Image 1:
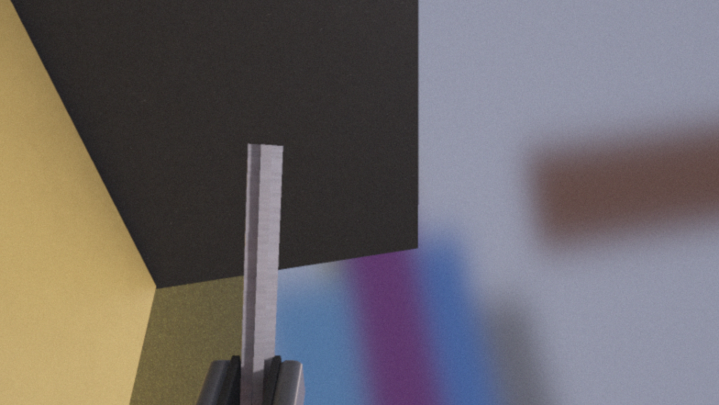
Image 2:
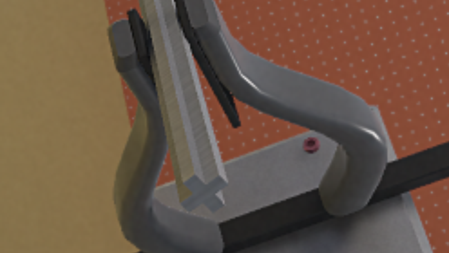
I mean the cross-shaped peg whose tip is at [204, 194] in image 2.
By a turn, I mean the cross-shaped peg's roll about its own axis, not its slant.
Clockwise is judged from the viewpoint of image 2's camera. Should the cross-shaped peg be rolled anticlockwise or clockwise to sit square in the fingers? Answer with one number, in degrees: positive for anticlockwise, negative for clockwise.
-16.0
